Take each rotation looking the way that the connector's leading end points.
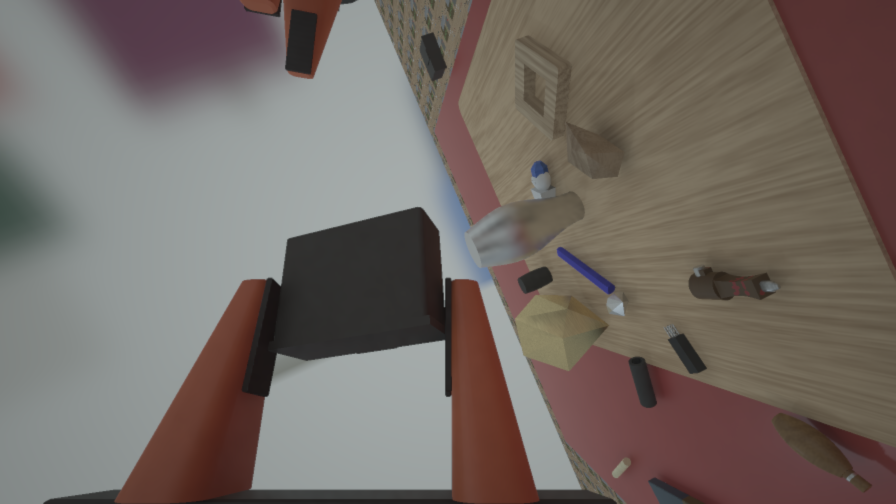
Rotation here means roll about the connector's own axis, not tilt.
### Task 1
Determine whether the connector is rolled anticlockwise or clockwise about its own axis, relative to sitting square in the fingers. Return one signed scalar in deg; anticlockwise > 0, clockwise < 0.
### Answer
18
